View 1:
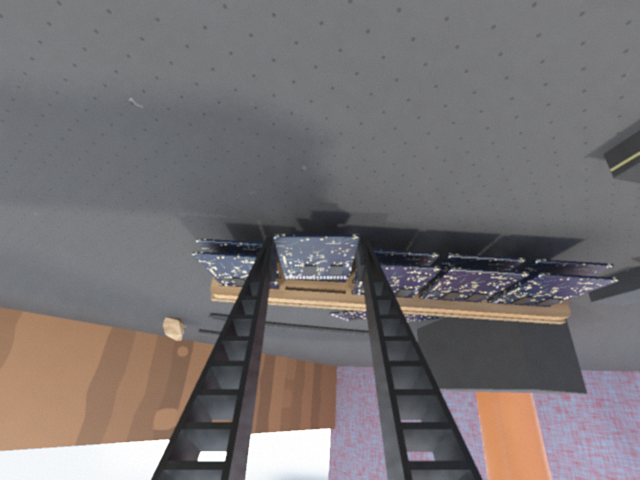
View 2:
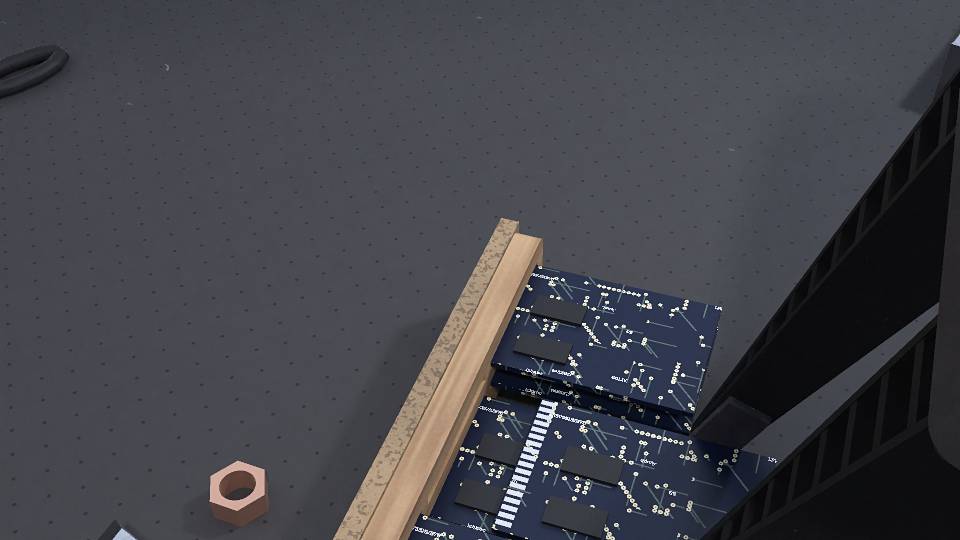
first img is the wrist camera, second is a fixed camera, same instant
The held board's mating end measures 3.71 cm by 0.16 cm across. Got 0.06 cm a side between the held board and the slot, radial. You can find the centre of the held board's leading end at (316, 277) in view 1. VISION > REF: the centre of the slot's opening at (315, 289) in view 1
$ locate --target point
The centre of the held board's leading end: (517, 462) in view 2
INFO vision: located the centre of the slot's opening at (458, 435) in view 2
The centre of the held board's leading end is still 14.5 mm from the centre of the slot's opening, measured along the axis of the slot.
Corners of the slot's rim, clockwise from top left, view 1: (285, 285), (346, 289), (345, 293), (284, 290)
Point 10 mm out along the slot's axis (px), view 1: (315, 284)
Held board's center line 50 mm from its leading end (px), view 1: (316, 241)
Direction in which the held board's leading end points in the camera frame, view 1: [0.00, 0.44, 0.90]
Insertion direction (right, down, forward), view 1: [0.00, 0.44, 0.90]
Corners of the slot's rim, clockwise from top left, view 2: (485, 372), (485, 380), (428, 504), (427, 496)
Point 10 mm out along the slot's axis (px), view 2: (499, 446)
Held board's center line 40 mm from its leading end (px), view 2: (690, 510)
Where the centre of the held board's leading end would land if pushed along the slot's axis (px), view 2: (457, 445)
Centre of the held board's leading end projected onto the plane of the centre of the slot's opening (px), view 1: (316, 285)

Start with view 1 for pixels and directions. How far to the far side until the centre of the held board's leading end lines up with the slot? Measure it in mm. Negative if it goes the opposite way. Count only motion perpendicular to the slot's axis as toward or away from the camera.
-3

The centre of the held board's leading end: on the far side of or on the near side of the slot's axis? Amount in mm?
Far side, 3 mm

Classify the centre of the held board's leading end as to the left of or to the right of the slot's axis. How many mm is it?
Right, 1 mm

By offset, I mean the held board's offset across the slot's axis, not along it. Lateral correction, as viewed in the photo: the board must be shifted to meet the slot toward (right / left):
Left

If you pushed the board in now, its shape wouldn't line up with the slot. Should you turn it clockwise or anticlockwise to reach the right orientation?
Turn it clockwise.

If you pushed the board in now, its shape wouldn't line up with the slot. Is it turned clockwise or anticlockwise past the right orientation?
It's turned anticlockwise past it.

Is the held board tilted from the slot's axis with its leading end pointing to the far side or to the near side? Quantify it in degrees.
0.0°
